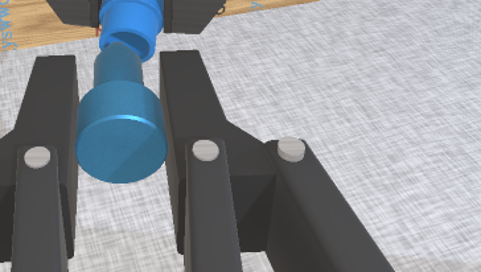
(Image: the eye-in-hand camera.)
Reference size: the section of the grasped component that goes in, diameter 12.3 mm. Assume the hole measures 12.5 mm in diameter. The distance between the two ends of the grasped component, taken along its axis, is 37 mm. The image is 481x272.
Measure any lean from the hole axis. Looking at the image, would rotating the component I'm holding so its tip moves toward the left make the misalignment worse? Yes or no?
Yes

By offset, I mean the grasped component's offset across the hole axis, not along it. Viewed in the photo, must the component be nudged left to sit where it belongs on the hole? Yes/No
No

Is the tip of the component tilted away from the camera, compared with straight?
Yes
